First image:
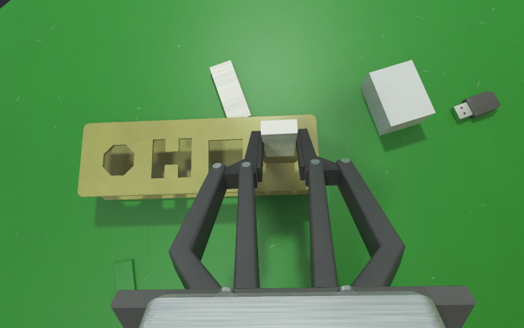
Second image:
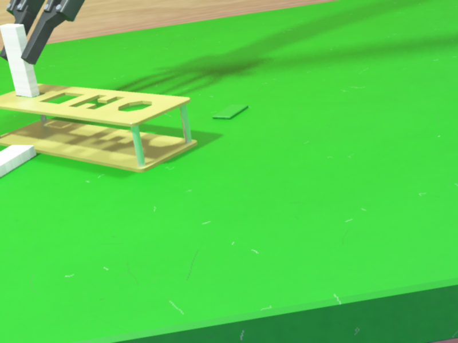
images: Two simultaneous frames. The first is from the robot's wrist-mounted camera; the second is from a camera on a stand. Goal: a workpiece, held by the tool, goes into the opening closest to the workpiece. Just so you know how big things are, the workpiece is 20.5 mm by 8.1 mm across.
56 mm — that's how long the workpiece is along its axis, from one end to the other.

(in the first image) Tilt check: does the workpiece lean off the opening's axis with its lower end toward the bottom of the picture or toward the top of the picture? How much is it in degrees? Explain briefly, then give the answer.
Lower end at (279,151)
50 mm back along its center line: (279,130)
If it were straight, that would be at (281,130)
The difference has a component of 0.7 px toward the top of the picture
At about 1.68 px/mm, that's 0.7 / 1.68 = 0.4 mm
Its rear end leans asin(0.4 / 50) = 0° that way
Answer: 0 deg
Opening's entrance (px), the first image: (280,154)
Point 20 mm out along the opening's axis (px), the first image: (280,147)
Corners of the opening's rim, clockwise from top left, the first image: (262,145), (297,144), (298,162), (262,163)
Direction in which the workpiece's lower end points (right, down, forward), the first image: [0.07, 0.20, 0.98]
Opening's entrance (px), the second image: (30,94)
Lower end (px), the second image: (28,94)
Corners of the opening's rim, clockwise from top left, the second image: (14,95), (27,91), (47,93), (33,98)
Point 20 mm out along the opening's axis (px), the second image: (24,70)
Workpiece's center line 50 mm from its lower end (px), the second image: (13,32)
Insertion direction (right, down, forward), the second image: [0.13, 0.92, 0.36]
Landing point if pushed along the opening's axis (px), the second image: (28,95)
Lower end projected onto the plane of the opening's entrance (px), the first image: (279,151)
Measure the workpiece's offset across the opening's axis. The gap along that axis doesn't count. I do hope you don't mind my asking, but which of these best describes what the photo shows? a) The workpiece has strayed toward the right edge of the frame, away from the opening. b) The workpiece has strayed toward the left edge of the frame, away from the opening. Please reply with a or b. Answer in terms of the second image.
b
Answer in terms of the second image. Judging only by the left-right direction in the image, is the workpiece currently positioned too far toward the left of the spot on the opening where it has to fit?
Yes
